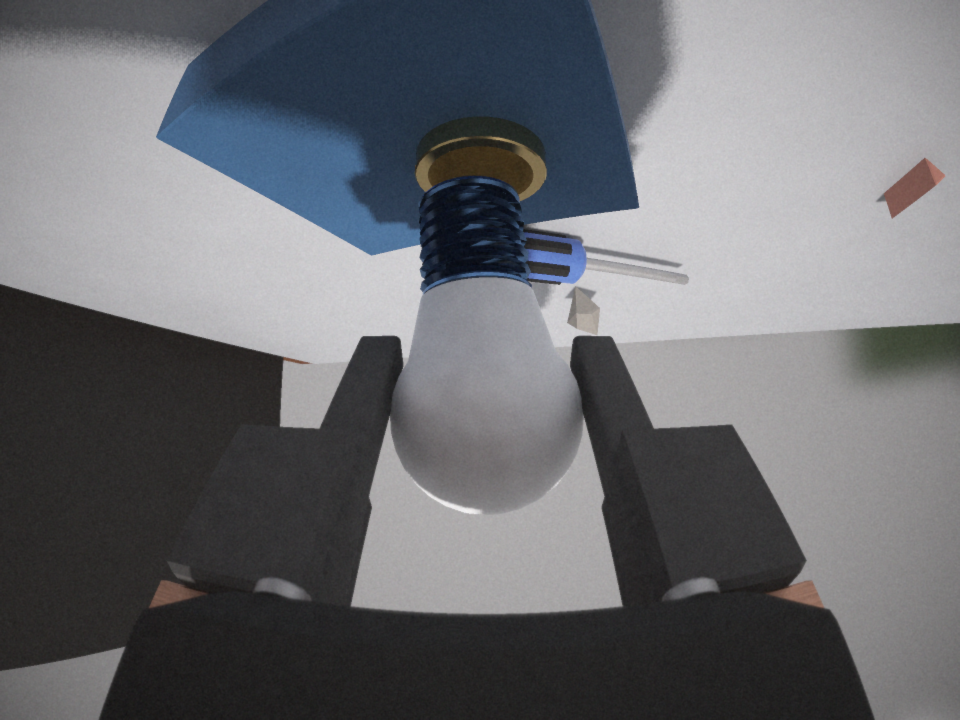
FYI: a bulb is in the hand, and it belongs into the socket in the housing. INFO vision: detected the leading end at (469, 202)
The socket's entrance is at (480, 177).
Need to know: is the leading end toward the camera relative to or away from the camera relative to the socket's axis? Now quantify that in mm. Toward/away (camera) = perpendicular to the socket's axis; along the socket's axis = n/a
away, 0.1 mm
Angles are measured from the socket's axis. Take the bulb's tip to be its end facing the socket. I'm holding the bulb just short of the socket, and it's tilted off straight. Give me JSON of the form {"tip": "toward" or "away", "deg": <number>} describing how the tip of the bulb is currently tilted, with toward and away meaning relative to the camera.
{"tip": "away", "deg": 2}
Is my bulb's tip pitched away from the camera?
Yes.
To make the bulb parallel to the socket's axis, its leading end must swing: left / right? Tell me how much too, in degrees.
right, 5 deg
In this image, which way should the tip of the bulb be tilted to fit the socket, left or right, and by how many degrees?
Right, 5 degrees
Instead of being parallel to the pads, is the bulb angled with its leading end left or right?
left
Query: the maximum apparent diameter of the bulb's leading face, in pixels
94 px
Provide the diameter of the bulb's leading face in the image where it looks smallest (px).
49 px
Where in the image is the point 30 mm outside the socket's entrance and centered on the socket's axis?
(479, 286)
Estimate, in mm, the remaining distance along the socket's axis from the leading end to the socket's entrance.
7.4 mm
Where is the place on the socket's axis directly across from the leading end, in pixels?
(480, 201)
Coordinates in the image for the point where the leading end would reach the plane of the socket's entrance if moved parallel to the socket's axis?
(469, 177)
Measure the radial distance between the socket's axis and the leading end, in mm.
2.8 mm
